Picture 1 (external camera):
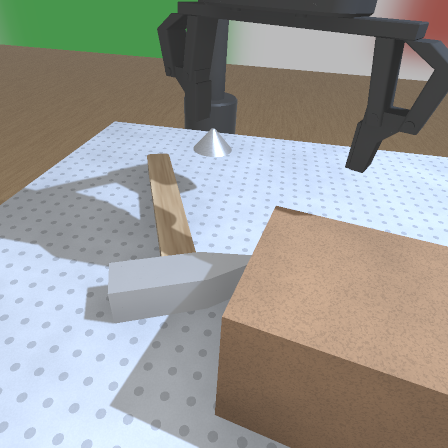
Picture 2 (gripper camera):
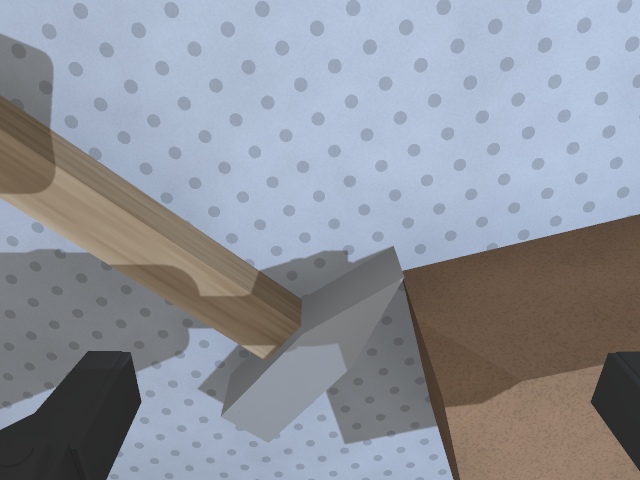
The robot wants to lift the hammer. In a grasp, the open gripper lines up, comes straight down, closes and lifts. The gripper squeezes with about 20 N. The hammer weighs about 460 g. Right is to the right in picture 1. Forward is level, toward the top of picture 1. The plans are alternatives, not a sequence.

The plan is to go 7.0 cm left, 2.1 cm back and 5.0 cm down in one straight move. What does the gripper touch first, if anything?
The box

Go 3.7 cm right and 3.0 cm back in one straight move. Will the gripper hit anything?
No

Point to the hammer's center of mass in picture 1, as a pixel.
[176, 272]

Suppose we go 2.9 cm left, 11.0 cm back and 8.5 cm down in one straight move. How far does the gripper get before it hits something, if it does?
About 3.9 cm
